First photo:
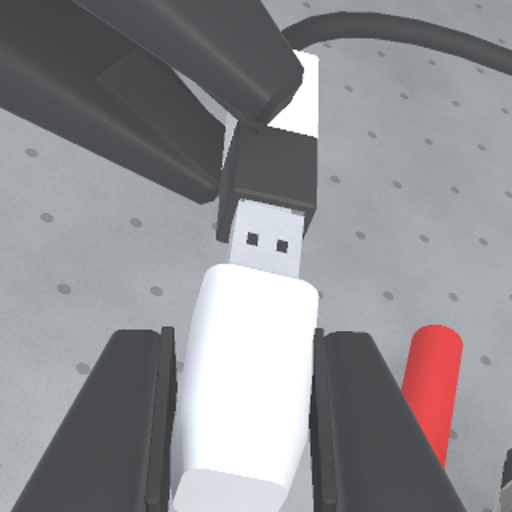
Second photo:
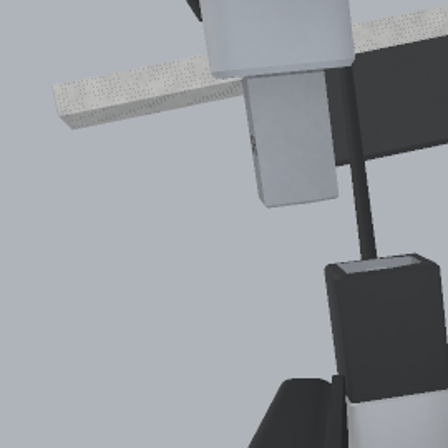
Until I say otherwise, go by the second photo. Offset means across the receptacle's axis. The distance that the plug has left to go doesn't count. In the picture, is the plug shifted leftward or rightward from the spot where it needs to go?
It's shifted leftward.

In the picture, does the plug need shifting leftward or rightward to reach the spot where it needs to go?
It needs shifting rightward.

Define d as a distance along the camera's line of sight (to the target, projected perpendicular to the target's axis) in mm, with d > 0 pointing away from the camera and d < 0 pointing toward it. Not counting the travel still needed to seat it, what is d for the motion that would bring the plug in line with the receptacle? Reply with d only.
2.5

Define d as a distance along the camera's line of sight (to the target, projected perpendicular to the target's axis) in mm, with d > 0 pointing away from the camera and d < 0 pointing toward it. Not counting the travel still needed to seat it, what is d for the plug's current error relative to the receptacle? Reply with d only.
-2.5

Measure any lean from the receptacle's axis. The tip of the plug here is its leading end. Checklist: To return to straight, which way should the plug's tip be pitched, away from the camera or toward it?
The tip should be pitched 3° toward the camera.

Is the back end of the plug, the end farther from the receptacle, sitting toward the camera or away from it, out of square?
Toward the camera

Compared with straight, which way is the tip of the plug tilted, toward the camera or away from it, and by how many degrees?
Away from the camera, 3°
